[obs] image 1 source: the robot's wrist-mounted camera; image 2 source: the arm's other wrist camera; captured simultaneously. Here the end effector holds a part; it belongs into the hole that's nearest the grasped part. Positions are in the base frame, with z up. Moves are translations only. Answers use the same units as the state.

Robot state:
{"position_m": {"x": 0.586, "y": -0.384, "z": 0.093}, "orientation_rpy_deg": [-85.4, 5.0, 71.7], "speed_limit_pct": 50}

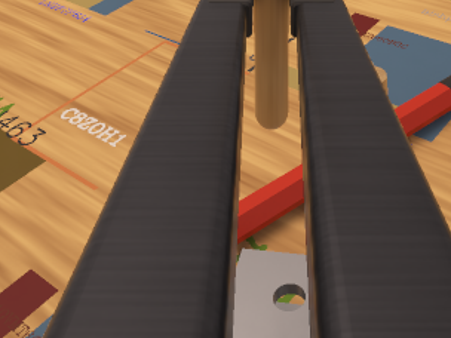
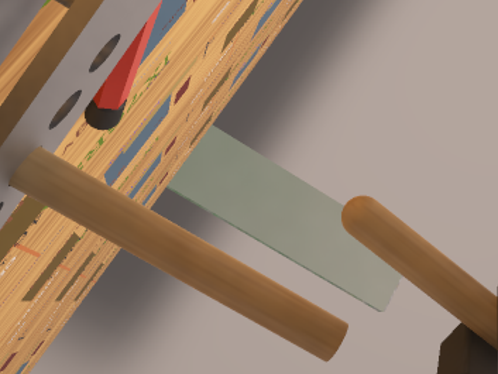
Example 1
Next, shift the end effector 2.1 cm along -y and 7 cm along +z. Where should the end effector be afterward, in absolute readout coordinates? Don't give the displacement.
{"x": 0.586, "y": -0.405, "z": 0.163}

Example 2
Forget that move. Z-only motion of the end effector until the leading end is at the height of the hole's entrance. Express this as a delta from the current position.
{"x": 0.000, "y": 0.000, "z": -0.043}
